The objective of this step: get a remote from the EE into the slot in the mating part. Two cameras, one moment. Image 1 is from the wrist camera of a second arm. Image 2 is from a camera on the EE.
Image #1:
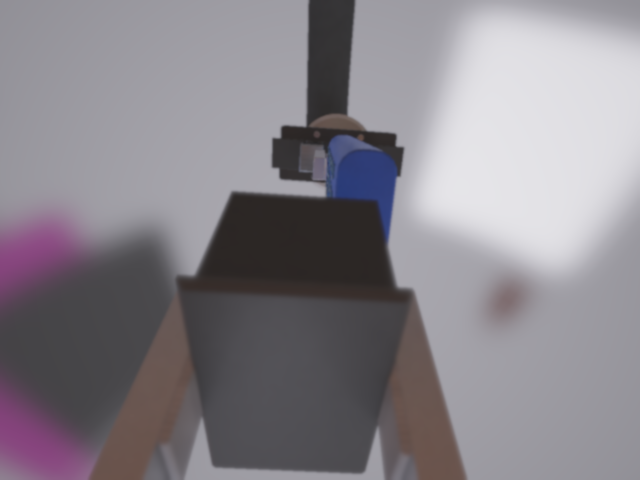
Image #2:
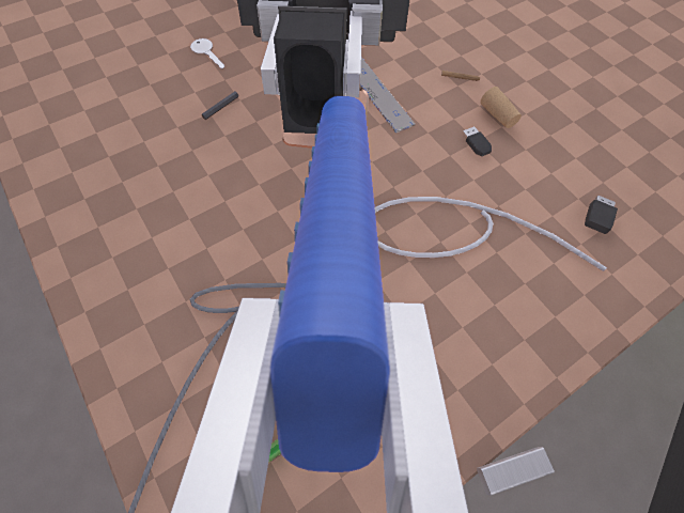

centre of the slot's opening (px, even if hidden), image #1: (300, 285)
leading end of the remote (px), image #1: (363, 210)
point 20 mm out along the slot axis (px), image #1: (304, 236)
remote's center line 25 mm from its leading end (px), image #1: (356, 195)
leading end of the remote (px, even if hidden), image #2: (343, 140)
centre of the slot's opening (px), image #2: (309, 91)
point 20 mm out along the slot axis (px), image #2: (305, 116)
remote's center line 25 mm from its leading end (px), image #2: (342, 163)
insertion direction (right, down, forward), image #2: [0.04, -0.80, 0.60]
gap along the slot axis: 32.5 mm
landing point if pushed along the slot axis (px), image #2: (345, 96)
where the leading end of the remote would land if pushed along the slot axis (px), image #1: (375, 283)

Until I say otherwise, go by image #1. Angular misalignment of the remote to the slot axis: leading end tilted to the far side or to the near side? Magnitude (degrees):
17° to the near side

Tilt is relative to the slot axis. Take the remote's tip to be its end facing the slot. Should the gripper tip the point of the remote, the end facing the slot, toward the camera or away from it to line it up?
Away from it

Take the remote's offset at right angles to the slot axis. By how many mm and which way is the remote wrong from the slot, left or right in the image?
16.7 mm right

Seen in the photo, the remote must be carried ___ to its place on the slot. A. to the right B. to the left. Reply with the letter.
B

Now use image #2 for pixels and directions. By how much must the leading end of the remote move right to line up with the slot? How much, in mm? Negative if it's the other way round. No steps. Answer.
-16.7

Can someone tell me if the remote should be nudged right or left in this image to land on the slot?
It should be nudged left.
